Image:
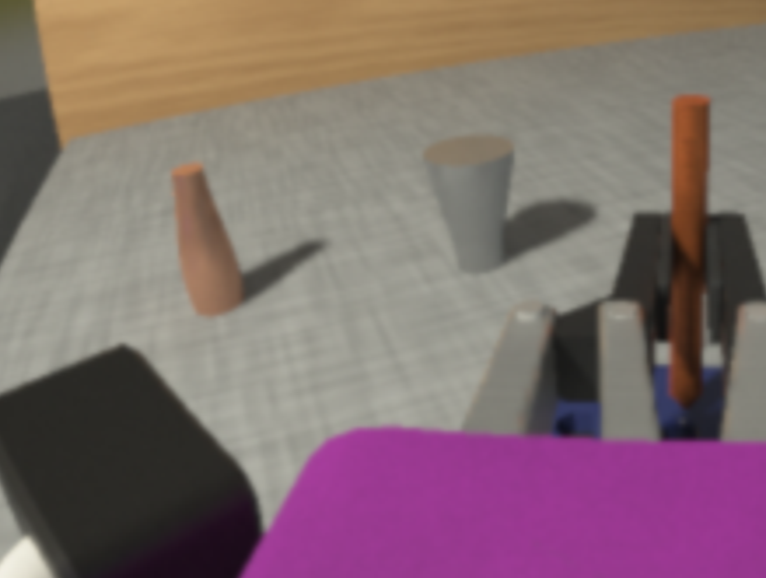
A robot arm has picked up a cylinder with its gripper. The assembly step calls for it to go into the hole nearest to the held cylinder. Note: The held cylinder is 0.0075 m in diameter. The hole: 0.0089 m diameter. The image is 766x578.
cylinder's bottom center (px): (685, 407)
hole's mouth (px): (677, 432)
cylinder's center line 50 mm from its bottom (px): (689, 212)
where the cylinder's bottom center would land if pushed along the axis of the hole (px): (685, 412)
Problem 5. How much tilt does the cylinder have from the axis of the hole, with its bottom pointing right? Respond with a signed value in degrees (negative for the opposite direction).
-1
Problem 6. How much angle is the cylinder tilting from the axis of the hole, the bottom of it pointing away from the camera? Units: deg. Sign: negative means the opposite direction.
0
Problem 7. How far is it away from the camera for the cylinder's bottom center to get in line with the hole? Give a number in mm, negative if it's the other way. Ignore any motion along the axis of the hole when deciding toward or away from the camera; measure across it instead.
-8
